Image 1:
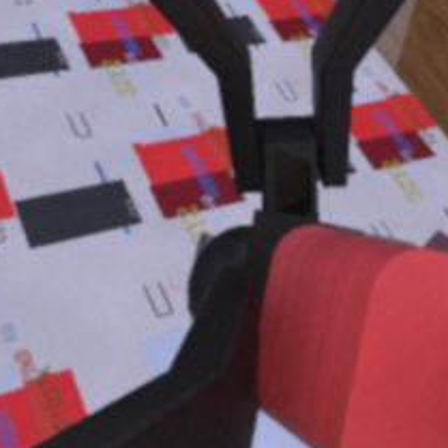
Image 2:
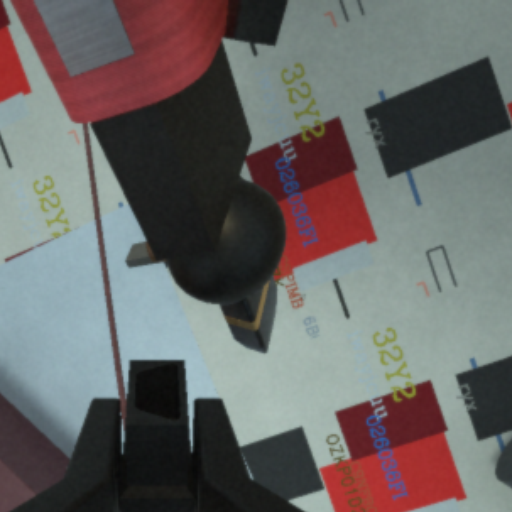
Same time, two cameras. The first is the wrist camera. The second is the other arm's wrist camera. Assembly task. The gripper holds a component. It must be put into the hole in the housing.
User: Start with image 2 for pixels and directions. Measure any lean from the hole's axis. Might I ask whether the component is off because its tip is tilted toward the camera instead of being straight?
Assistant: No

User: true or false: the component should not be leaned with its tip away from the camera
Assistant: true

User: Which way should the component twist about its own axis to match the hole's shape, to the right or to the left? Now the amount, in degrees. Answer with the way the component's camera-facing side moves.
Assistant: Right, 19 deg

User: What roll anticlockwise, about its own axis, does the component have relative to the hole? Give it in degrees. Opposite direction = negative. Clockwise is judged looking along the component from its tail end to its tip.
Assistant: -19

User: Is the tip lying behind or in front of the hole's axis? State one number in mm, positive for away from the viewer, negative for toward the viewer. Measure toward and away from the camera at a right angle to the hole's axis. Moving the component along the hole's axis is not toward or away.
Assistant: 20.2

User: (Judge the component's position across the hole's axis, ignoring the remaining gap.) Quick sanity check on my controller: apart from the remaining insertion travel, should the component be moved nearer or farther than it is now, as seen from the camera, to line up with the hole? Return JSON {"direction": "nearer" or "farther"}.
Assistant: {"direction": "nearer"}

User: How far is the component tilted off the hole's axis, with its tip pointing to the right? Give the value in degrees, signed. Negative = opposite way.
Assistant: 21

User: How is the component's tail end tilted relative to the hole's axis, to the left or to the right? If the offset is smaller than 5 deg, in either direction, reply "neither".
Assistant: Left

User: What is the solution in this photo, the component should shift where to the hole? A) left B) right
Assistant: A

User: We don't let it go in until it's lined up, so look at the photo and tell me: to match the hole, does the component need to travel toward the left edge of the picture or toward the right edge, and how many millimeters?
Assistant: Toward the left edge, 20.6 mm
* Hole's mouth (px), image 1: [292, 188]
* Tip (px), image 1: [203, 270]
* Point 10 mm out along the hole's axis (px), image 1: [296, 201]
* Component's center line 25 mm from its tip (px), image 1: [243, 289]
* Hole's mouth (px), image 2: [157, 389]
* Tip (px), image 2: [259, 331]
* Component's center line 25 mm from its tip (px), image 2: [224, 239]
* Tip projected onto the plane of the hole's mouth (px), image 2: [258, 344]
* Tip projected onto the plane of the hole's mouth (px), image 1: [203, 265]
